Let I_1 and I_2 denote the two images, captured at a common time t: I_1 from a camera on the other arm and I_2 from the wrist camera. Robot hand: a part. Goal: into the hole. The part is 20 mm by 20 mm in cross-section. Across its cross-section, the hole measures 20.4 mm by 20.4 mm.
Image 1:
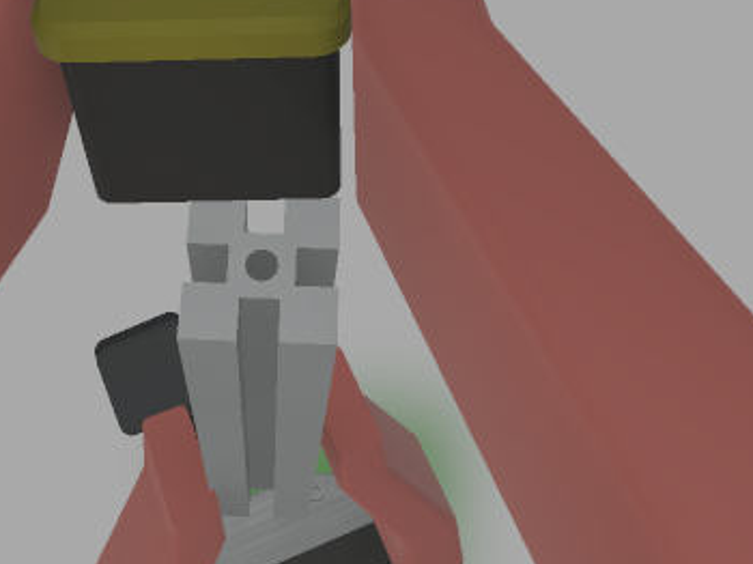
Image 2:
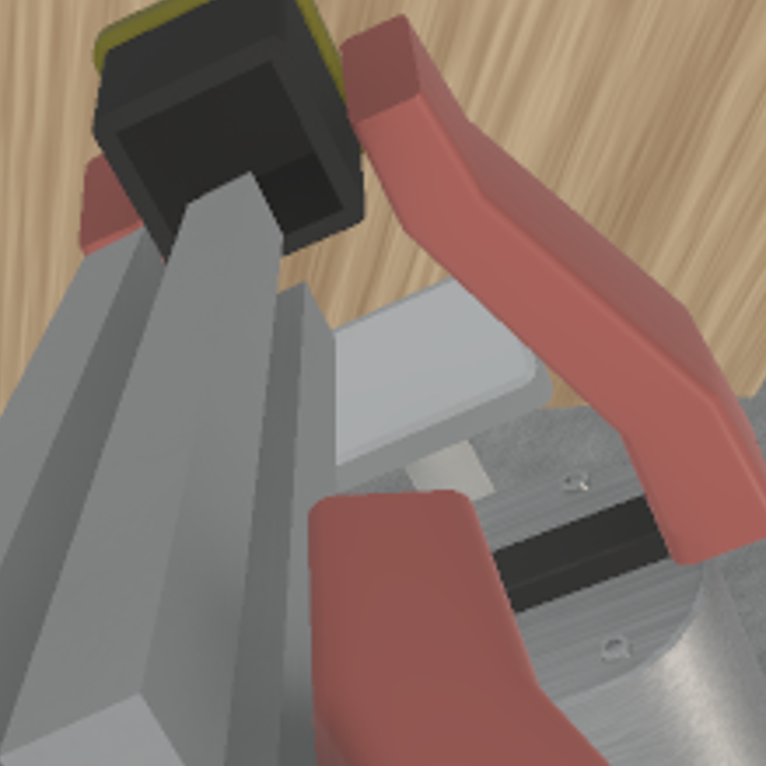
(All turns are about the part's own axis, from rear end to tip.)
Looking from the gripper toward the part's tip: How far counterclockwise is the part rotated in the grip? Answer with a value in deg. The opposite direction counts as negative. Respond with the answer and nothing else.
23
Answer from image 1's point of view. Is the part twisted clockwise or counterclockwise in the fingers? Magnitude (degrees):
23 degrees clockwise
